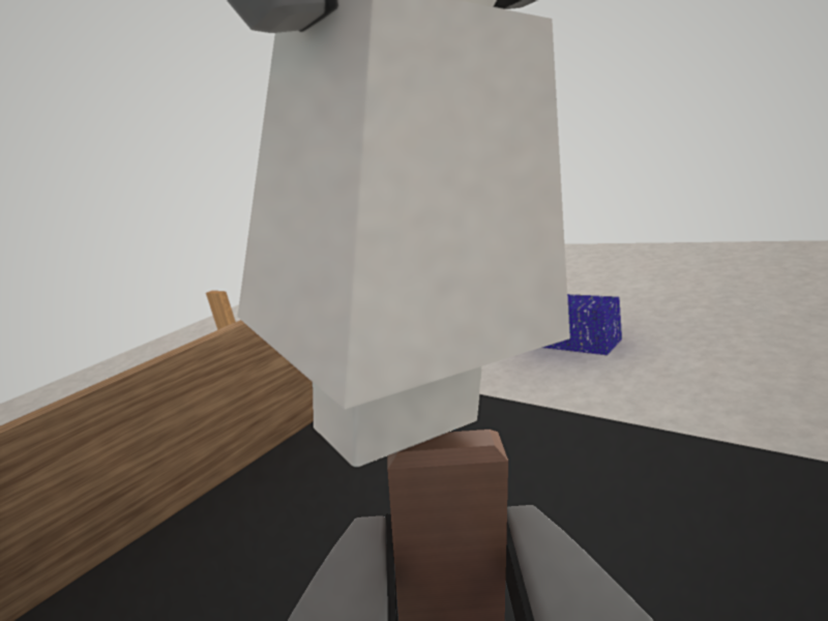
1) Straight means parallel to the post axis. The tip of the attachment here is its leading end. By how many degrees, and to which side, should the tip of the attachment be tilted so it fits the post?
5° to the right
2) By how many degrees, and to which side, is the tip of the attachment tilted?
5° to the left
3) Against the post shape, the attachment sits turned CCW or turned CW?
CCW
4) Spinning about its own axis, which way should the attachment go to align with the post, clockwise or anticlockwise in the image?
It should go clockwise.
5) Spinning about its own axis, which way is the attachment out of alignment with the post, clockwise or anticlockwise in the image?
It's out anticlockwise.
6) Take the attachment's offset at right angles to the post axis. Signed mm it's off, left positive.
8 mm
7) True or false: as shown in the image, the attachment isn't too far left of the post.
False
